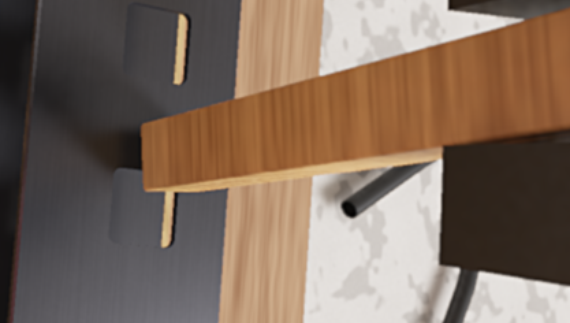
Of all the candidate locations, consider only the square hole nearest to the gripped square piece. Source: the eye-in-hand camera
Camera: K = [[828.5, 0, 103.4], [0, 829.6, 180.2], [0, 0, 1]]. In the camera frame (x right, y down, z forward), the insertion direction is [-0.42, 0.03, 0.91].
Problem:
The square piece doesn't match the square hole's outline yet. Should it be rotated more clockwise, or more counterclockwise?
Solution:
It should be rotated more clockwise.

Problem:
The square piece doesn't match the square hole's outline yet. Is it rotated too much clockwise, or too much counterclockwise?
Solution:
It's rotated too much counterclockwise.

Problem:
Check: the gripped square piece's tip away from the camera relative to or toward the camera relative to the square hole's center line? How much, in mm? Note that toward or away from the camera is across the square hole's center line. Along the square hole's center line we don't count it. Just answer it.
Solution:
3.2 mm away

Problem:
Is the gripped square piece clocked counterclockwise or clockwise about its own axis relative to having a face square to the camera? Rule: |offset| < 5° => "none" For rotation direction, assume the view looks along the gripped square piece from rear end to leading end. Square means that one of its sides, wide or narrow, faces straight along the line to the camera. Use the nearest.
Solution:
clockwise

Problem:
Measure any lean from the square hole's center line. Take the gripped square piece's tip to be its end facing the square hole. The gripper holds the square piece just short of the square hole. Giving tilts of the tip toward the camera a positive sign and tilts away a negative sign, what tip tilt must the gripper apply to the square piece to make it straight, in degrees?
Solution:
-6.0°

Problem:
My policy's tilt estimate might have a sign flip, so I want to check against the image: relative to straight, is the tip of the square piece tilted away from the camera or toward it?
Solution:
The tip is tilted toward the camera.

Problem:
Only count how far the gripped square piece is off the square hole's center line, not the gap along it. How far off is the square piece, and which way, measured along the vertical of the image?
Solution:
8.2 mm toward the top
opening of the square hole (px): (144, 208)
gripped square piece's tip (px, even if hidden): (168, 158)
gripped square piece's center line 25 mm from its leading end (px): (269, 138)
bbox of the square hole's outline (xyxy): [107, 167, 179, 248]
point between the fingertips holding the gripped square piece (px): (491, 82)
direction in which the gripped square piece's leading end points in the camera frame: [-0.51, 0.09, 0.86]
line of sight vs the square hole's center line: 27.7°
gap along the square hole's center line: 3.4 mm
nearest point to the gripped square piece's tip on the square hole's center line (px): (154, 208)
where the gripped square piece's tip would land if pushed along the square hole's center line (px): (158, 159)
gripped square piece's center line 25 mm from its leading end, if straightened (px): (255, 149)
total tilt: 6.9°
